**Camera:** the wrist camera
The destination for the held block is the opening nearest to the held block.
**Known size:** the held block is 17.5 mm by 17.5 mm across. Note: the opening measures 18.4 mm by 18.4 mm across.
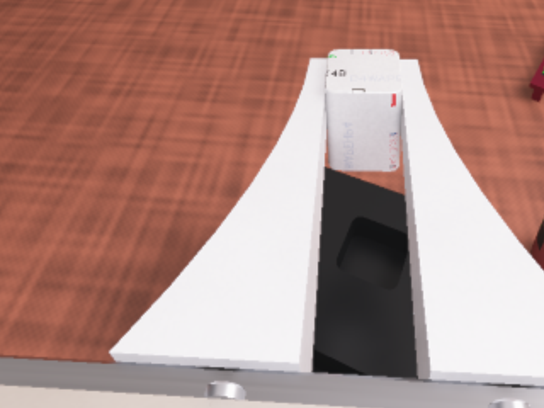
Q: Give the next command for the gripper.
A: Tilt the held block's upper end 4 degrees to the right and 5 degrees toward the viewer, pivoting on its leading end. Twist it 19 degrees clockwise, as seen from its upper end. Move the held block 5.5 mm to the right and 4.5 mm toward the viewer. Then slide it straight in.
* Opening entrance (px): [374, 250]
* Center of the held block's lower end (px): [363, 146]
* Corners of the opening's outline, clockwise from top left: [355, 213], [412, 235], [395, 293], [333, 266]
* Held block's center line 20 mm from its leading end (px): [363, 83]
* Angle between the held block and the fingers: 98 degrees
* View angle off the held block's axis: 47 degrees
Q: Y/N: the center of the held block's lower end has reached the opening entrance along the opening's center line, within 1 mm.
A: No
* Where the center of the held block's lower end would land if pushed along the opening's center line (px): [356, 233]
